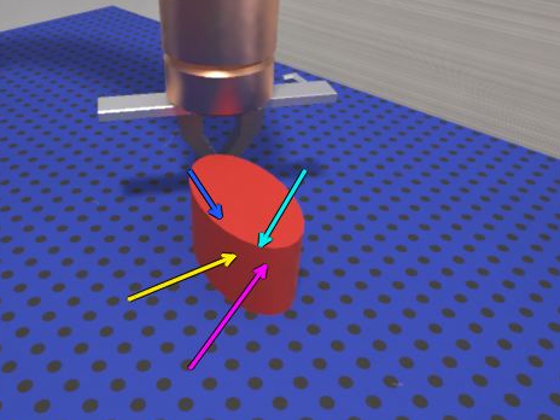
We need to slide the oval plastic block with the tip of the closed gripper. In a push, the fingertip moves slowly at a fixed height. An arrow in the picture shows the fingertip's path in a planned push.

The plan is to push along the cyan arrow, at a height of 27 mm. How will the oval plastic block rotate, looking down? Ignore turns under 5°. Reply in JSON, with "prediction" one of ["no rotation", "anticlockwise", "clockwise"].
{"prediction": "clockwise"}
